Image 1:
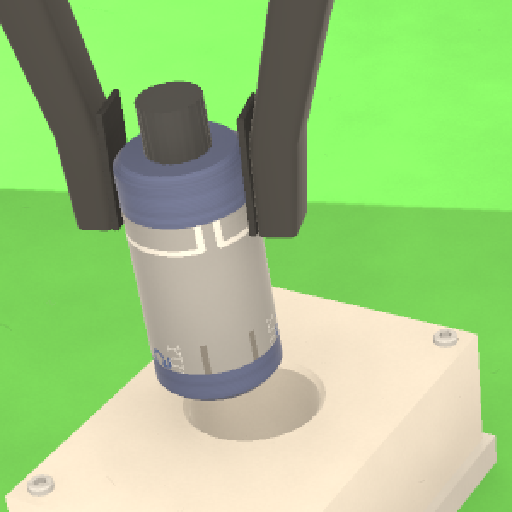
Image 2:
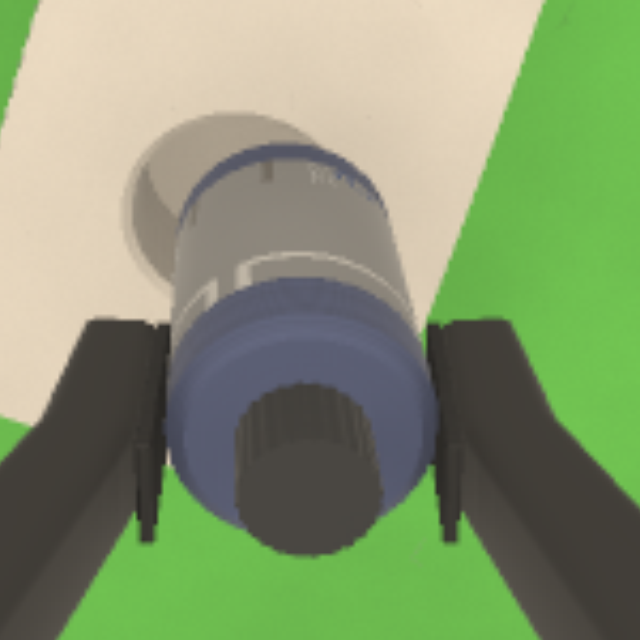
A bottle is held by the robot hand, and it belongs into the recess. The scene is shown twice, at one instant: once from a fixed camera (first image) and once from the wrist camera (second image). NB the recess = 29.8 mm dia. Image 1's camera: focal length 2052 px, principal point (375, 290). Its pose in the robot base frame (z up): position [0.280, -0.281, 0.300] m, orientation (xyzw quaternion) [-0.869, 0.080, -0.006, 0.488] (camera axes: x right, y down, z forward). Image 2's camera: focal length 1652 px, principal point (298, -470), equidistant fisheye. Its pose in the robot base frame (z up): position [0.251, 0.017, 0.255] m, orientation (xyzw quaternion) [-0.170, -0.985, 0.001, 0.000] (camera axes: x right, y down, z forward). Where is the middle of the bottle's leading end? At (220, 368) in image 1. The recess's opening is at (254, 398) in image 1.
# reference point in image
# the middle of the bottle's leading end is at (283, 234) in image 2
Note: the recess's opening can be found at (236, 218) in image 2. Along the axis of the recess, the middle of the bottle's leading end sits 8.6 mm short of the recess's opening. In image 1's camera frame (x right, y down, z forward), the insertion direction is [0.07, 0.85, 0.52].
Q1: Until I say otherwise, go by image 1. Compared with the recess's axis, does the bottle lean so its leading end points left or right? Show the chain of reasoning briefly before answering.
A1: Leading end at (220, 368)
50 mm back along its center line: (183, 174)
If it were straight, that would be at (194, 172)
The difference has a component of 11.6 px left
At about 4.75 px/mm, that's 11.6 / 4.75 = 2.4 mm
Its back end leans asin(2.4 / 50) = 3° that way, so its leading end points right
So: Right
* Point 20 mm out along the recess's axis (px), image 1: (245, 324)
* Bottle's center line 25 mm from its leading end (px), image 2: (291, 313)
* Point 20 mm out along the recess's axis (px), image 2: (231, 279)
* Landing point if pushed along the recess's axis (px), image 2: (284, 210)
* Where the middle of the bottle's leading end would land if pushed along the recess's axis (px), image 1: (224, 400)
